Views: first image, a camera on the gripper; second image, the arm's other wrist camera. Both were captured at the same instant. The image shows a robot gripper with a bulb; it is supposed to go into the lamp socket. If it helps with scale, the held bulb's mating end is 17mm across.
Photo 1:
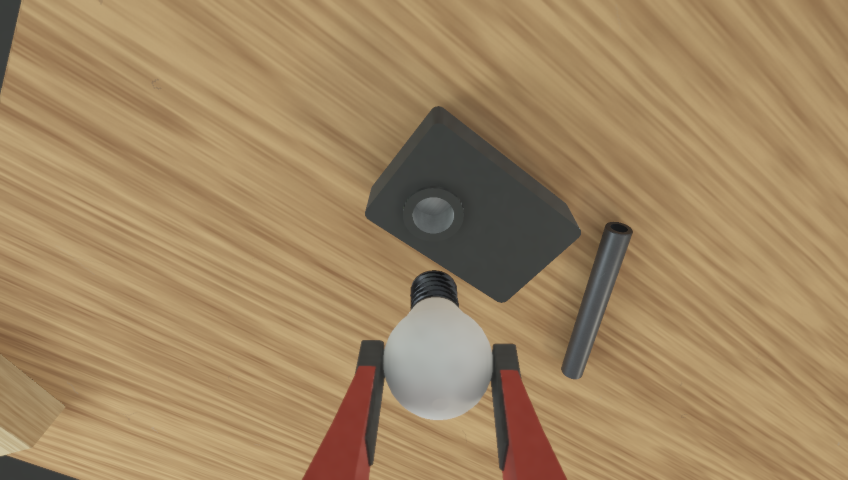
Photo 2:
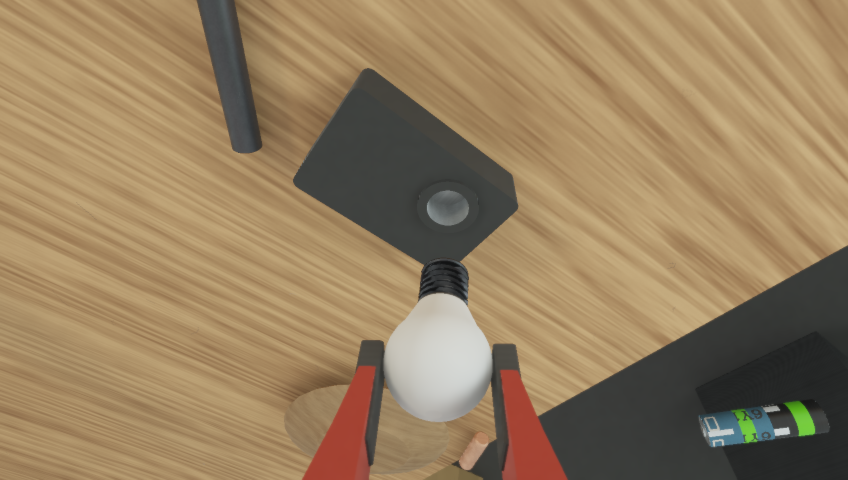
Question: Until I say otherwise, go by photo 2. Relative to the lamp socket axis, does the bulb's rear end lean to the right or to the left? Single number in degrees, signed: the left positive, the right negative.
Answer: +1.8
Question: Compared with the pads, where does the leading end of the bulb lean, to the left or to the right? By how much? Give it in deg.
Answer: Right, 3.2 degrees
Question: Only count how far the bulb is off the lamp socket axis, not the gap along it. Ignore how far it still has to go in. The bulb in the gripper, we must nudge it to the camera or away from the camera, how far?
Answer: Away from the camera, 4 mm.
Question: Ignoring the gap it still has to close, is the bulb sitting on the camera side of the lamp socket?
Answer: Yes
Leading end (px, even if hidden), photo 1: (433, 288)
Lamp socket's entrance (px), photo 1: (433, 215)
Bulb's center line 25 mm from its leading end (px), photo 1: (436, 334)
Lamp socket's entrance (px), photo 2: (447, 208)
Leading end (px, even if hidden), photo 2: (445, 273)
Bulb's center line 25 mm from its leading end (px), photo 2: (440, 331)
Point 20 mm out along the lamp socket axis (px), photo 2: (446, 236)
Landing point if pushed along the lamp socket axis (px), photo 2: (448, 201)
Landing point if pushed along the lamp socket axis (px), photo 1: (433, 223)
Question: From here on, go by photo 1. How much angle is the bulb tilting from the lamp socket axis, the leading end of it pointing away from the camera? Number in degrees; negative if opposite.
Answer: +3.5
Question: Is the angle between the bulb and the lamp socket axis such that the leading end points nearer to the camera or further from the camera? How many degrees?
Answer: Further, 3.5 degrees
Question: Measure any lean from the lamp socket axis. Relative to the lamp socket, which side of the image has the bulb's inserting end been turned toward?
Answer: Left
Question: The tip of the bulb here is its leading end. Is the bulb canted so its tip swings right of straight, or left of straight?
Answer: Left
